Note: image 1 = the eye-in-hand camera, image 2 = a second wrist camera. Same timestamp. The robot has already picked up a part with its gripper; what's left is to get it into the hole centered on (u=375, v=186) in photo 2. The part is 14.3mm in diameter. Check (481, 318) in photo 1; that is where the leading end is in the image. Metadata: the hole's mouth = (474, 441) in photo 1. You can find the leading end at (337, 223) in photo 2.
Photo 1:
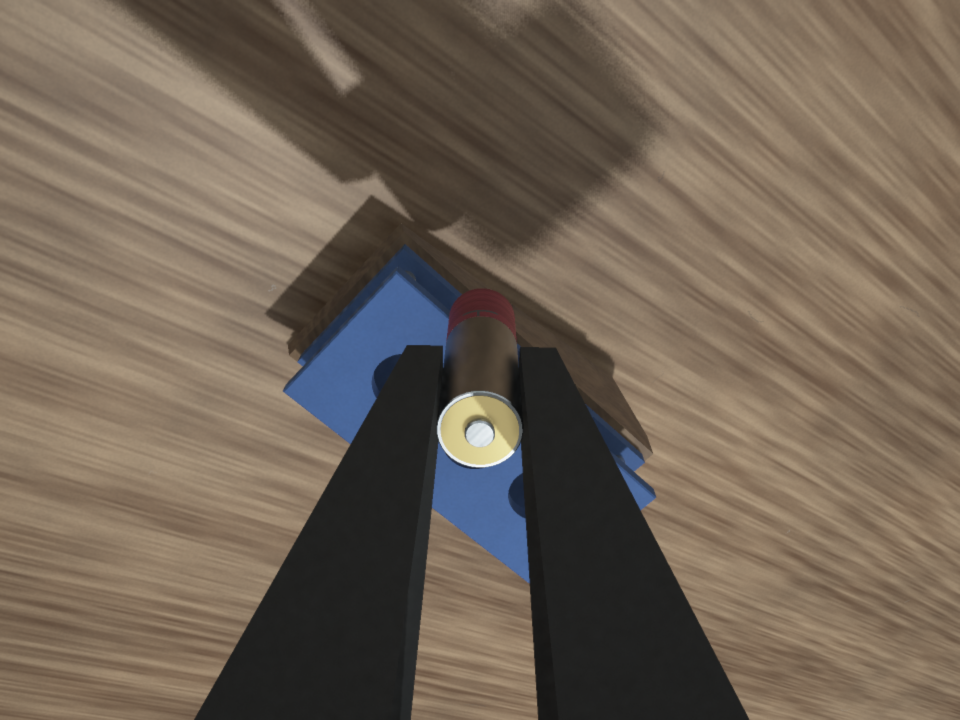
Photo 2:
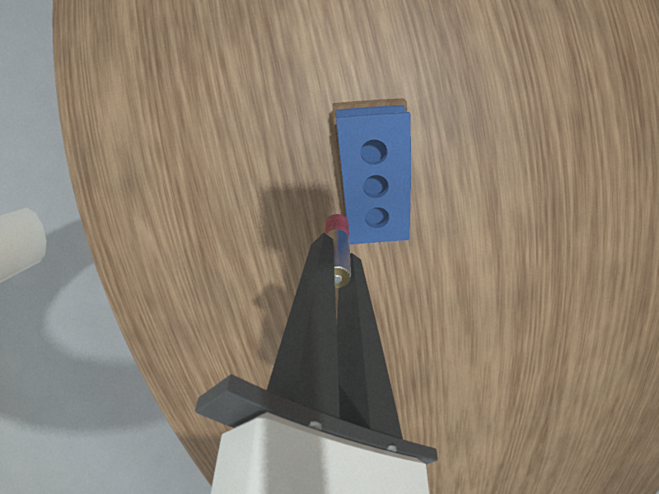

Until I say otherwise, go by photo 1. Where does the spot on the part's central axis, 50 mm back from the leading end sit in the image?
(479, 431)

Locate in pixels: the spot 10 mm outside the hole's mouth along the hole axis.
(473, 463)

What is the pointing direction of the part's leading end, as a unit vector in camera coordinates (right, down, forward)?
[0.01, -0.41, 0.91]

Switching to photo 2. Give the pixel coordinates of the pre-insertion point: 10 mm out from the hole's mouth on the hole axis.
(377, 194)

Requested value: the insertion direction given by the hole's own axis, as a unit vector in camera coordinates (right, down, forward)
[0.02, -0.60, 0.80]

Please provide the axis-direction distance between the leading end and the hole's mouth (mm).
3.9 mm

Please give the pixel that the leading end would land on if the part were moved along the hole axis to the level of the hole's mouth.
(337, 220)

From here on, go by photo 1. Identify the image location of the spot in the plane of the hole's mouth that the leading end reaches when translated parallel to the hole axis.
(482, 312)

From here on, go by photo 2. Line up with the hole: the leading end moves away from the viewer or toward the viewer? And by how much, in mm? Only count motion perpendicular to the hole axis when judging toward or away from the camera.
Toward, 21.0 mm

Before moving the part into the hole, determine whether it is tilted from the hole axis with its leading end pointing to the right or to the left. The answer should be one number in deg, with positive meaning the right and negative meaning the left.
0

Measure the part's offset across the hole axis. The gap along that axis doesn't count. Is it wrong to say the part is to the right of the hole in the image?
Yes
